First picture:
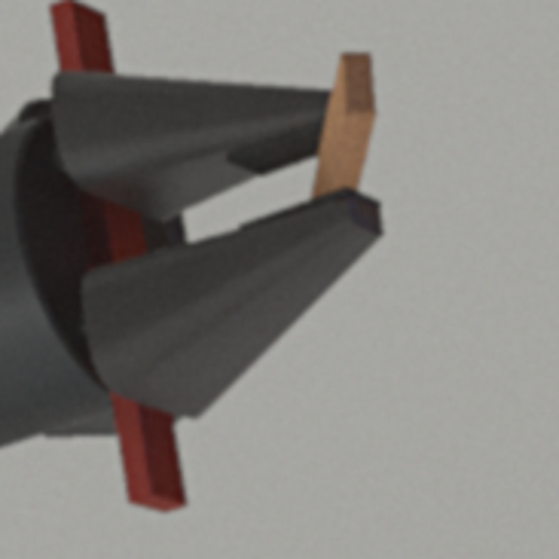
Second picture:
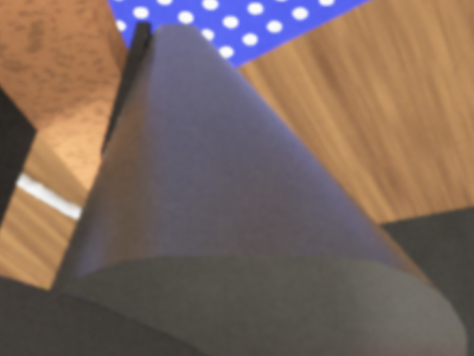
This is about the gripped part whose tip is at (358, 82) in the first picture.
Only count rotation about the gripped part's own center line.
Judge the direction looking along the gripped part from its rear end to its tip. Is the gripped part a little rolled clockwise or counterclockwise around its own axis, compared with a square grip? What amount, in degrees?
Counterclockwise, 6 degrees
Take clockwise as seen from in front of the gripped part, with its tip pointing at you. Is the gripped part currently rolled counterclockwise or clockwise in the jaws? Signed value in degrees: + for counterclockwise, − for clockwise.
-6
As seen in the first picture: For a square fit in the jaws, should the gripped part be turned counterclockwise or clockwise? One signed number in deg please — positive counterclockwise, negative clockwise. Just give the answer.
6
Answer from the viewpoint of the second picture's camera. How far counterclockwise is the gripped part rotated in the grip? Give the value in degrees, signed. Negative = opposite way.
6
